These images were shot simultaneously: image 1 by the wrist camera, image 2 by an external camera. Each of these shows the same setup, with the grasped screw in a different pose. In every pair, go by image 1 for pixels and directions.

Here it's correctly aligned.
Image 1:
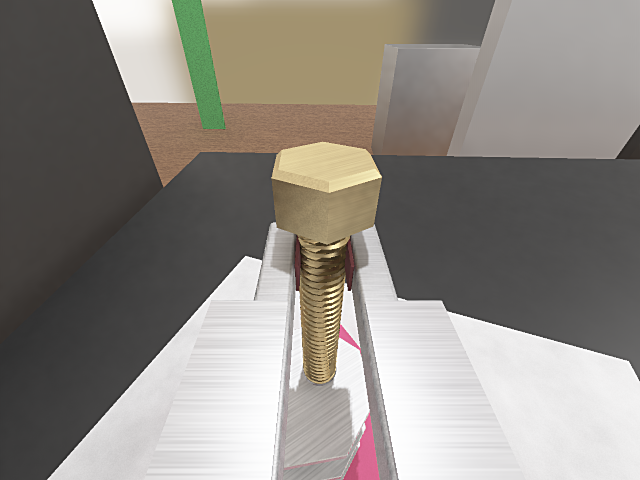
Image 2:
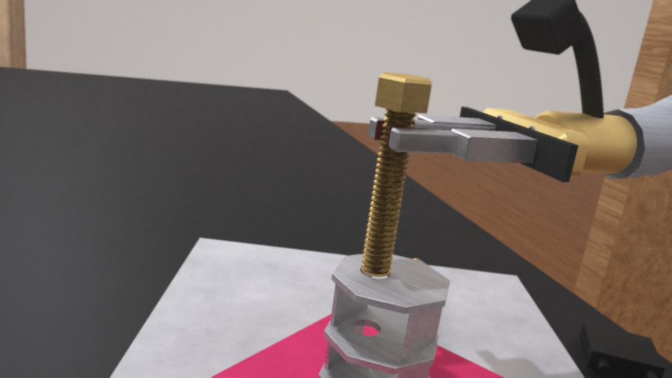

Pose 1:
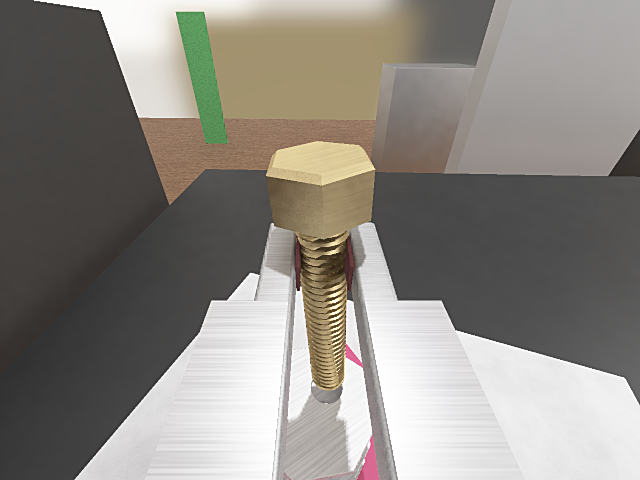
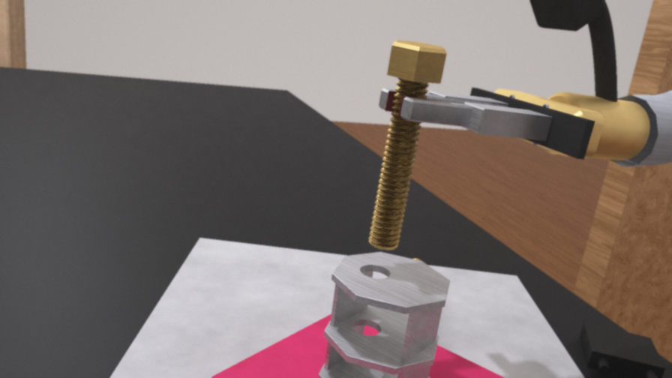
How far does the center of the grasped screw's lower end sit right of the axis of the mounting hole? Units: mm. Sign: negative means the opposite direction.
0.4
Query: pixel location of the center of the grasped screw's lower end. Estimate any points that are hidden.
x=328, y=374
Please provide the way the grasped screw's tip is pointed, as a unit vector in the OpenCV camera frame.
[0.05, 0.80, 0.59]
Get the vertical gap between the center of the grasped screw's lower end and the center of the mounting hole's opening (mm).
19.9

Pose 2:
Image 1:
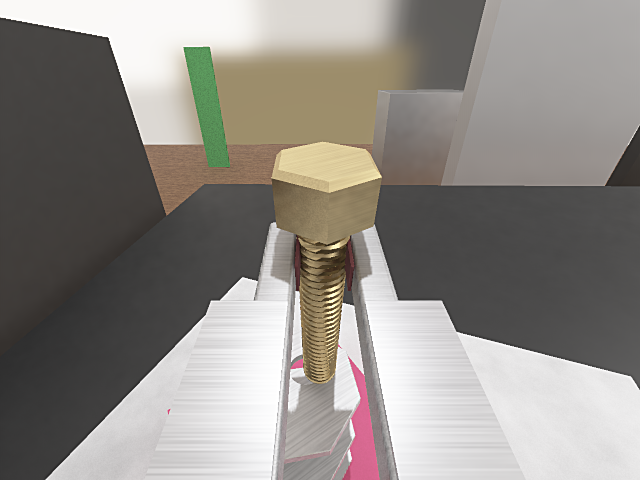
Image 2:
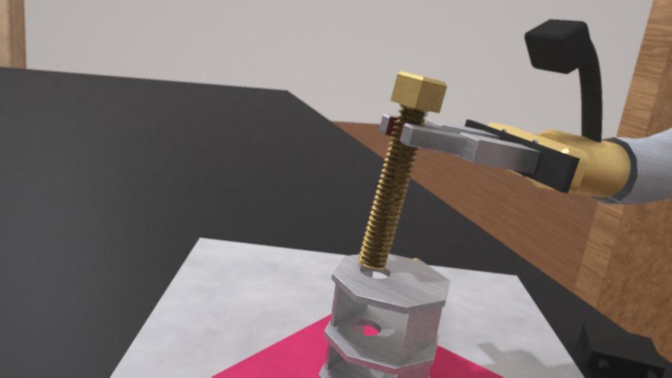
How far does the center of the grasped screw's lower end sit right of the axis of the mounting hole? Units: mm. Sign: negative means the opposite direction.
8.1
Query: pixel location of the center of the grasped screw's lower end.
x=319, y=368
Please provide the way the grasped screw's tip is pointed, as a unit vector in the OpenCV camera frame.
[0.00, 0.78, 0.63]
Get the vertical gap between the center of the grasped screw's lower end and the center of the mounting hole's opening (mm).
1.3
